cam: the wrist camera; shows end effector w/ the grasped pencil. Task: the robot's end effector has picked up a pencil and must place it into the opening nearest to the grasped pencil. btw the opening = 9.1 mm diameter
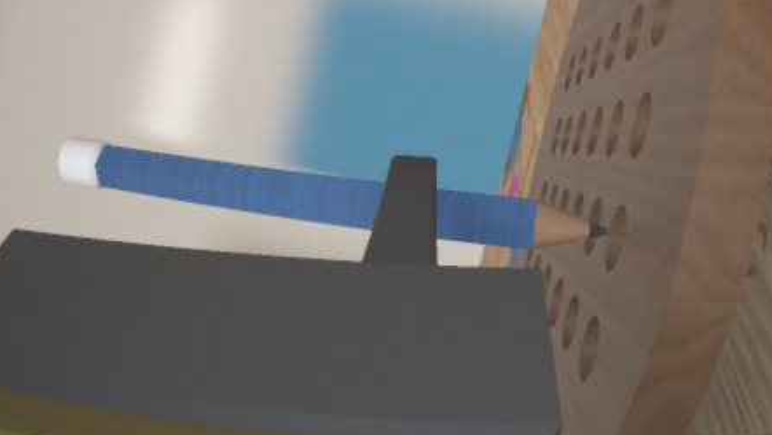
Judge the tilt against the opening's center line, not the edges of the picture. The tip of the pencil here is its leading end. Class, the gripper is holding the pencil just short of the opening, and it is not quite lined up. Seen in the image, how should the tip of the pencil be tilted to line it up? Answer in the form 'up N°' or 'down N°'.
down 6°
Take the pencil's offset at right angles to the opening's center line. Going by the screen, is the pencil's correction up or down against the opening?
The correction is down on the screen.
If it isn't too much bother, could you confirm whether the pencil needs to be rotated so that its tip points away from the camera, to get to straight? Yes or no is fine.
Yes
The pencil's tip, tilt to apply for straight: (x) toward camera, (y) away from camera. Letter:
y
